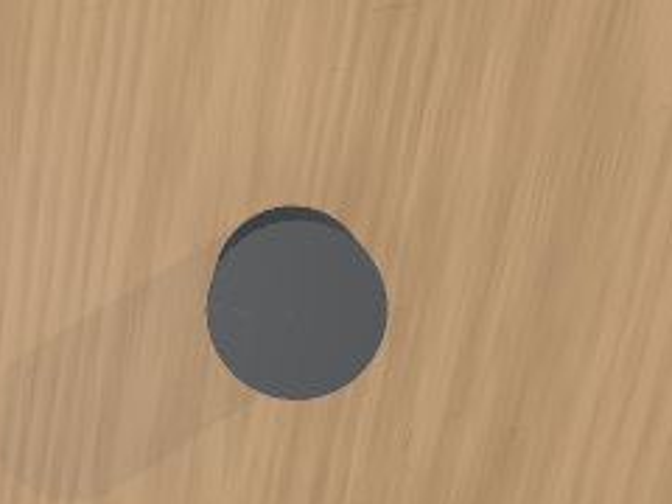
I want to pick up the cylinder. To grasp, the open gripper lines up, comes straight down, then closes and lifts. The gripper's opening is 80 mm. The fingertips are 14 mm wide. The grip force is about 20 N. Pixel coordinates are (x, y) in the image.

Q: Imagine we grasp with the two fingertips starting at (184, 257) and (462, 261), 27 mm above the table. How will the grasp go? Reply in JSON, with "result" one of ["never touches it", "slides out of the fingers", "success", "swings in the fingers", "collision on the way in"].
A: {"result": "success"}
